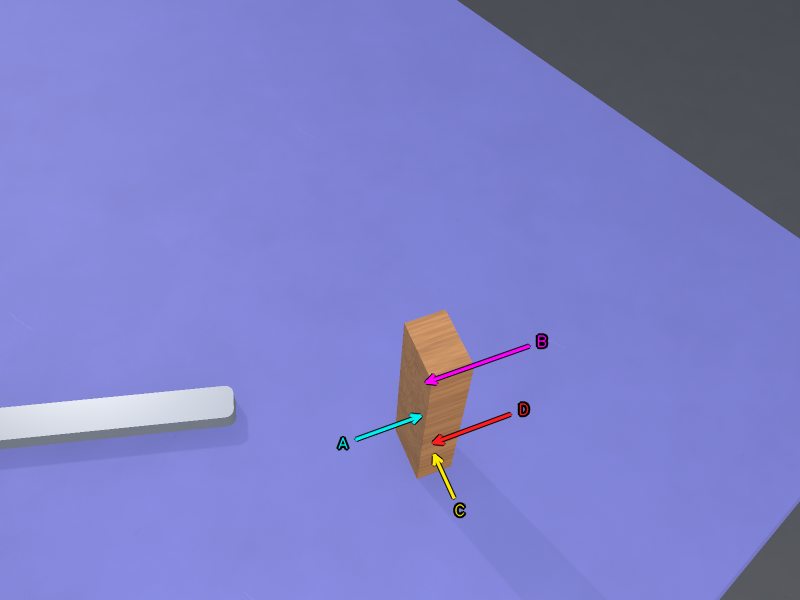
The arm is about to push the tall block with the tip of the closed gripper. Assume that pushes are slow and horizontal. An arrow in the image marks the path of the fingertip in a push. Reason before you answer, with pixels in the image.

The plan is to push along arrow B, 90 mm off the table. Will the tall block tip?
Center of mass: [429, 401]
Path: [528, 346] to [427, 382]
The push is 90 mm up, and the edge of the base is 11 mm past the center of mass.
Tipping takes table friction over about 0.1, and most tables have more.
Answer: Yes.
